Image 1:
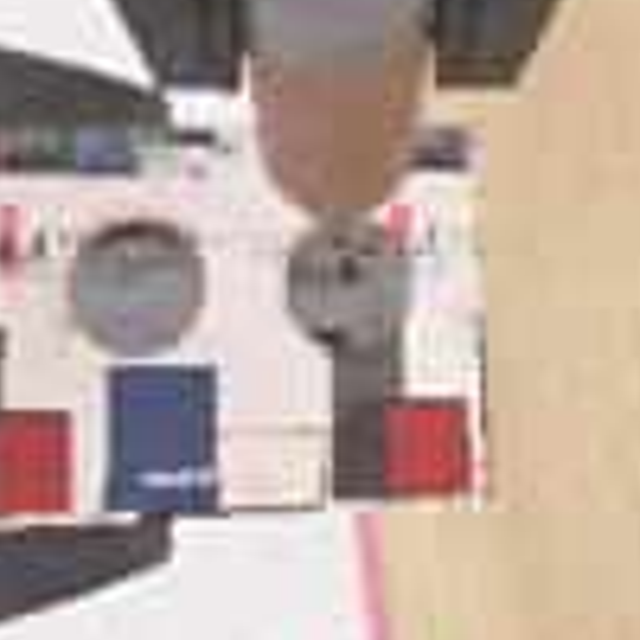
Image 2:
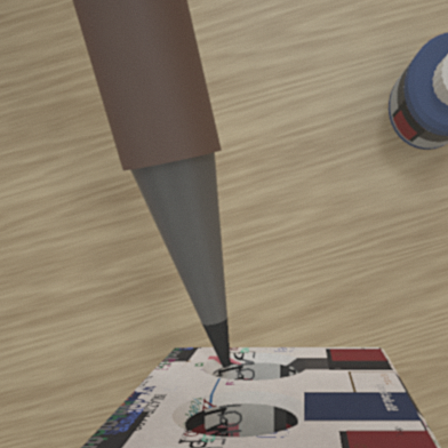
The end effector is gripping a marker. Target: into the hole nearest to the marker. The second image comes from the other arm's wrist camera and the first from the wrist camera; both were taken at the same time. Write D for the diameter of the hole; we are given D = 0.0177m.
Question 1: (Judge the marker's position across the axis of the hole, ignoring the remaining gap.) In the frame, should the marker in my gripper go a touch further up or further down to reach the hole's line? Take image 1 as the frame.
down

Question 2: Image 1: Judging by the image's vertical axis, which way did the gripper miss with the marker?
Up

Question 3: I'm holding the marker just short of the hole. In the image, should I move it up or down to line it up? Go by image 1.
down

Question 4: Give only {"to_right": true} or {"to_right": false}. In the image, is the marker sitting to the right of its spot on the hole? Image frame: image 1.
{"to_right": false}

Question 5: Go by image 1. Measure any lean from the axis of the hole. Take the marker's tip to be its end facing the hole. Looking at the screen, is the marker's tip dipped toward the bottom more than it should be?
Yes

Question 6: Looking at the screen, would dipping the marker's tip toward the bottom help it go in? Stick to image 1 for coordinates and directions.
No

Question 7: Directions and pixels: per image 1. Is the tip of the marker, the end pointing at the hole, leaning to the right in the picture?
Yes
